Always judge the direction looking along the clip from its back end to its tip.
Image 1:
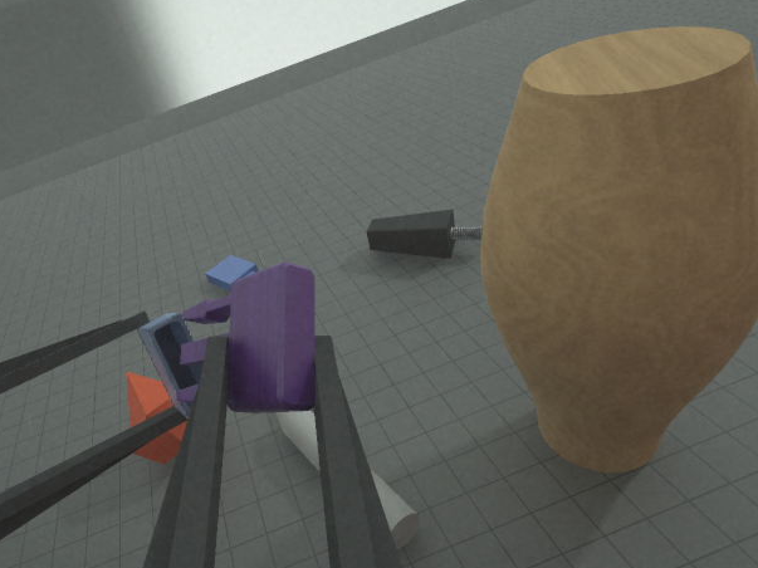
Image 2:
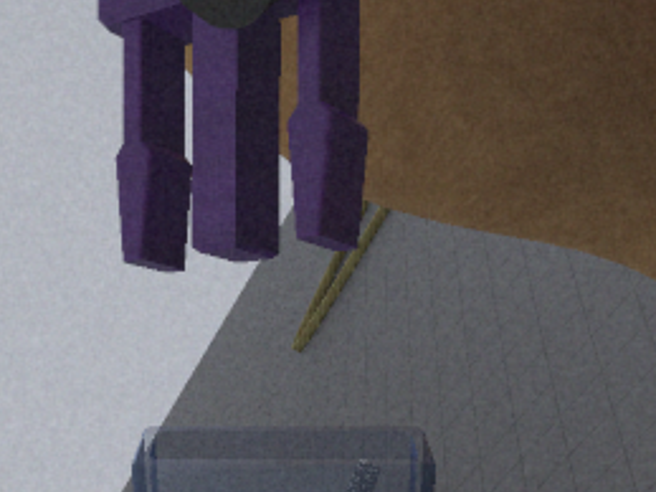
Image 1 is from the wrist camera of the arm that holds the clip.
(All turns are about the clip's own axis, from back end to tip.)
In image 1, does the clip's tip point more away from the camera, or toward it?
Away

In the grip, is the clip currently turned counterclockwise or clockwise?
Clockwise
